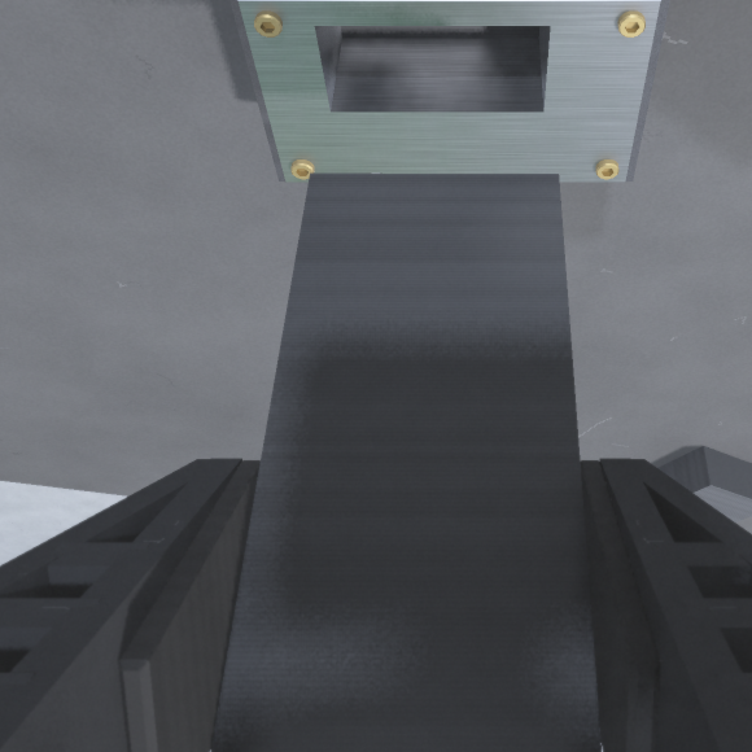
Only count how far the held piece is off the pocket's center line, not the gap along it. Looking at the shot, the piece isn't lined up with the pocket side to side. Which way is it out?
Right
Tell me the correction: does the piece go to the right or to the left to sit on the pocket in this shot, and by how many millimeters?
To the left, 1.2 millimeters
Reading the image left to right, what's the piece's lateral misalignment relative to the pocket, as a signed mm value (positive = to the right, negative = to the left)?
+1.2 mm
